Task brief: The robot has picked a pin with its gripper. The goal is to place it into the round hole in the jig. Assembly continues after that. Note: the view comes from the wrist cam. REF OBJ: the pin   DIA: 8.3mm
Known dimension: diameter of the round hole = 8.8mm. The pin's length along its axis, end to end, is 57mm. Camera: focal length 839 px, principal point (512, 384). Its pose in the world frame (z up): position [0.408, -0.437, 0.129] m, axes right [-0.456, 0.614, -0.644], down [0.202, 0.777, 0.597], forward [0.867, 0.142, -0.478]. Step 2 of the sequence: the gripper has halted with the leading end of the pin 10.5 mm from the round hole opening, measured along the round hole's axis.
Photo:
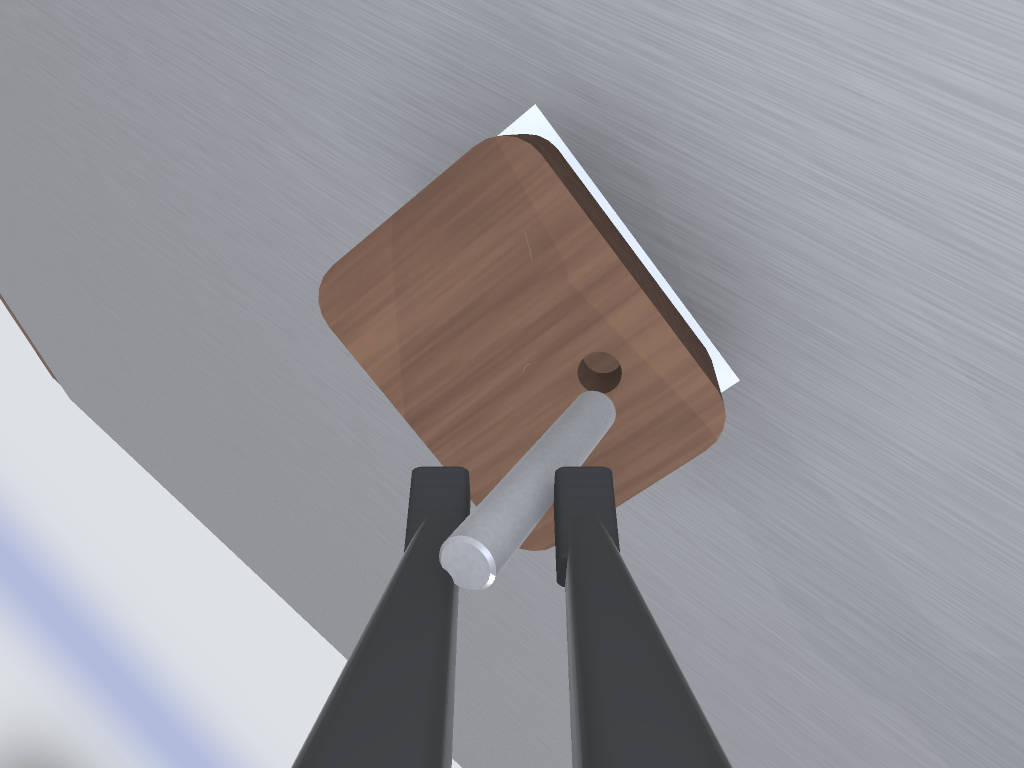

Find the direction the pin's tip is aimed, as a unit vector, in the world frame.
[0.50, 0.10, -0.86]
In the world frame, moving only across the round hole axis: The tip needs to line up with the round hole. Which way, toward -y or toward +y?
-y
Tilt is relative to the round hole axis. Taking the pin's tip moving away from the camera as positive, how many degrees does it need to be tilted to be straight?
6°
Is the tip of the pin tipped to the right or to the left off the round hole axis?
Right
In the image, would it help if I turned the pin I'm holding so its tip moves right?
No
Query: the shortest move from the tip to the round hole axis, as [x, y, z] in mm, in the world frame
[-2.0, -3.3, -1.9]
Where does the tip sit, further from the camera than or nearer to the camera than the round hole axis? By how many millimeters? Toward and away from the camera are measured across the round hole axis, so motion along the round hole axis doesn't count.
Further, 4.3 mm
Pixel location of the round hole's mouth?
(599, 372)
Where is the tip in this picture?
(595, 410)
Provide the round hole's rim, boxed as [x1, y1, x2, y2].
[577, 351, 621, 393]
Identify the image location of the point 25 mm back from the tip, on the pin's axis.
(549, 465)
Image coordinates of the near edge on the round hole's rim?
(603, 351)
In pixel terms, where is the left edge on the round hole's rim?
(577, 369)
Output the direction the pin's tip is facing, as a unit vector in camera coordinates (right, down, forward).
[0.38, -0.33, 0.86]
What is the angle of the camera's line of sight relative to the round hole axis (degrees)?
16°
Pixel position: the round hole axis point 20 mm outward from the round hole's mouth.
(593, 404)
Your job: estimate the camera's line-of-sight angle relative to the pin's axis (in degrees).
28°
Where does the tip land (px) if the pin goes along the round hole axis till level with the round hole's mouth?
(598, 393)
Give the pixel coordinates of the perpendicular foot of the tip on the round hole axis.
(596, 388)
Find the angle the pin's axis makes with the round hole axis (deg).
15°
